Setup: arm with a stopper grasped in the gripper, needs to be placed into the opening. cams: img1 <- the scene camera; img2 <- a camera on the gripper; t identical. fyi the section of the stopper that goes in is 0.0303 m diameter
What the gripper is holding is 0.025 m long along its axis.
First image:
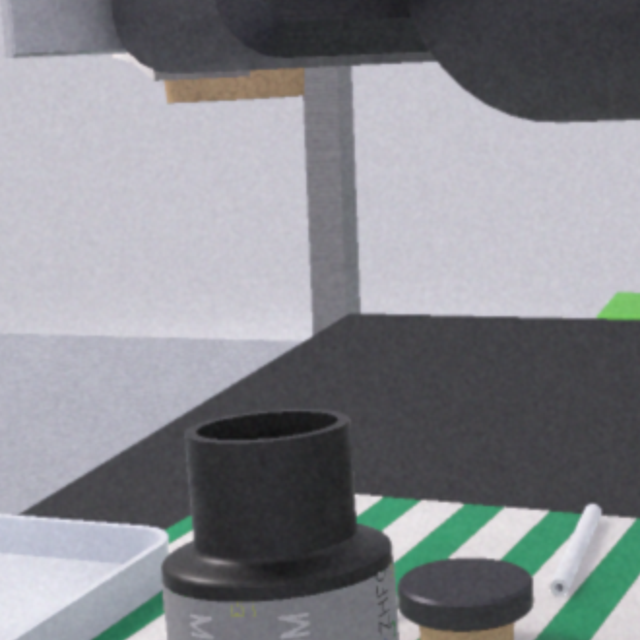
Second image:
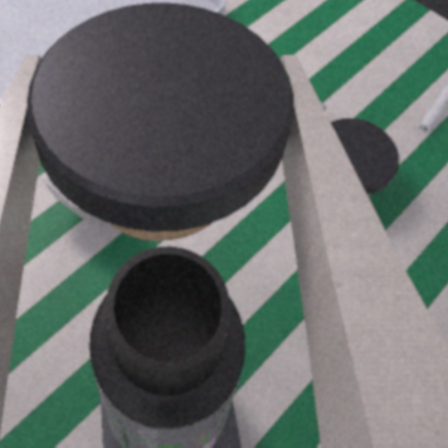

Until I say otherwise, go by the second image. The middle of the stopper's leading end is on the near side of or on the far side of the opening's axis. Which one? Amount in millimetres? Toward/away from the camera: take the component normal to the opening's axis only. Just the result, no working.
2 mm to the near side

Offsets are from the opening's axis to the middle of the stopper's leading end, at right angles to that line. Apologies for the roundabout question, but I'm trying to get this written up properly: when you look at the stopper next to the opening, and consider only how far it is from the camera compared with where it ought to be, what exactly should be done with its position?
Move it farther from the camera

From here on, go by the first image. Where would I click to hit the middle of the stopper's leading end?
[236, 99]

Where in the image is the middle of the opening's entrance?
[267, 425]

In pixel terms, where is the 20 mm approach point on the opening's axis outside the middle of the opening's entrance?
[260, 334]

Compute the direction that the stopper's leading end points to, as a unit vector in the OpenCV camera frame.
[0.06, 0.99, 0.11]

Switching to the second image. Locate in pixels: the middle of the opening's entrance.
[167, 304]

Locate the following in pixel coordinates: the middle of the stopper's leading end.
[160, 171]

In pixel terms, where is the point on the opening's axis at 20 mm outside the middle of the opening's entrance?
[168, 274]

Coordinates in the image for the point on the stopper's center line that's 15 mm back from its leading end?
[160, 123]

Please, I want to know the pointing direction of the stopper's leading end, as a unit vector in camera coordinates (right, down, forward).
[0.00, 0.66, 0.75]

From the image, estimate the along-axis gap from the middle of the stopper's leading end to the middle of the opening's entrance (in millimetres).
71

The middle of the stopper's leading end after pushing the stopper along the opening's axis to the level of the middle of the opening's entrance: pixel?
[161, 310]

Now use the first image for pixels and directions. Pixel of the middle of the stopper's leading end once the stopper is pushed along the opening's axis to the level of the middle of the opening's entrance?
[262, 427]

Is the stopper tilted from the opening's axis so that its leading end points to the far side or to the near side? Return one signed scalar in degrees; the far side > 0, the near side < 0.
0
